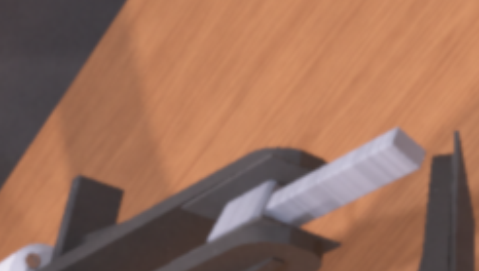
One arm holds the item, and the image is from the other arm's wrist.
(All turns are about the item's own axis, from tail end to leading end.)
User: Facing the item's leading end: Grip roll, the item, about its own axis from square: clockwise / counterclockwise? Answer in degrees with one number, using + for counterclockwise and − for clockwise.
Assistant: -18
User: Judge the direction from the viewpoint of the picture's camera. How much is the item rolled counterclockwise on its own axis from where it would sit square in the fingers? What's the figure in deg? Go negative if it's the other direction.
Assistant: -18
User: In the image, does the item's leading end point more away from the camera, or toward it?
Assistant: Toward
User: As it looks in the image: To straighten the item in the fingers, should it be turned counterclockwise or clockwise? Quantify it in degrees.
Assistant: Counterclockwise, 18 degrees
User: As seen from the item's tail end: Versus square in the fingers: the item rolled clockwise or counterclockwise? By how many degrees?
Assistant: Counterclockwise, 18 degrees
